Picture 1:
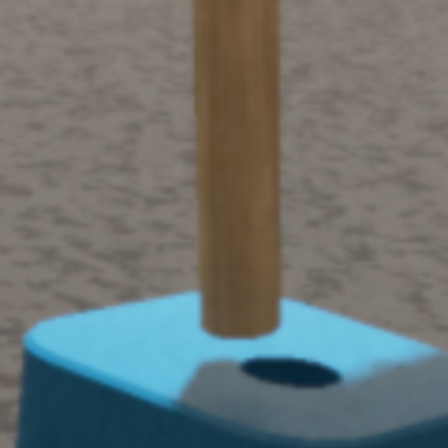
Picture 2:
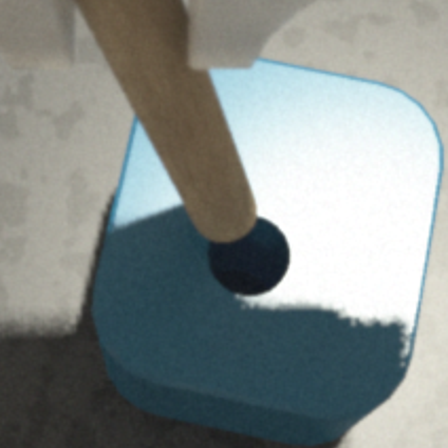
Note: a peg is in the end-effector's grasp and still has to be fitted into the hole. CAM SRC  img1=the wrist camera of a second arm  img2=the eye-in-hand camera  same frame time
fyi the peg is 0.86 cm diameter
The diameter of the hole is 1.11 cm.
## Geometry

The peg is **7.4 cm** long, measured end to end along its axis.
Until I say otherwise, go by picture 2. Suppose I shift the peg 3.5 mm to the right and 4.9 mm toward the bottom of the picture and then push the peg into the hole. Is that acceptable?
No. Tilt the peg's top 9.7° to the right and 2.4° toward the bottom of the picture, pivoting on its tip. Then make that move, and guide it straight in.
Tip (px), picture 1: (240, 324)
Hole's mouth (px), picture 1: (291, 371)
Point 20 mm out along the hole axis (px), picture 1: (313, 189)
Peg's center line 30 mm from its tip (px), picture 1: (236, 49)
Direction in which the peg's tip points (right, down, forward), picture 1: [0.01, 0.92, 0.40]
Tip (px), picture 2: (224, 209)
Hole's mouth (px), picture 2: (249, 255)
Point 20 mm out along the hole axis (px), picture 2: (260, 218)
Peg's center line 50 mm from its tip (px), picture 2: (158, 62)
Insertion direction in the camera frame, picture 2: [0.00, 0.29, 0.96]
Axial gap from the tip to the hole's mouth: 4.8 mm
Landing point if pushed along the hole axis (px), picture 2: (222, 218)
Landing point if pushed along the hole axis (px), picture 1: (235, 367)
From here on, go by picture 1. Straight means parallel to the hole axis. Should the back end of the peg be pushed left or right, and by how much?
Right, 6.5°
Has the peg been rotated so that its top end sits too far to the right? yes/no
no
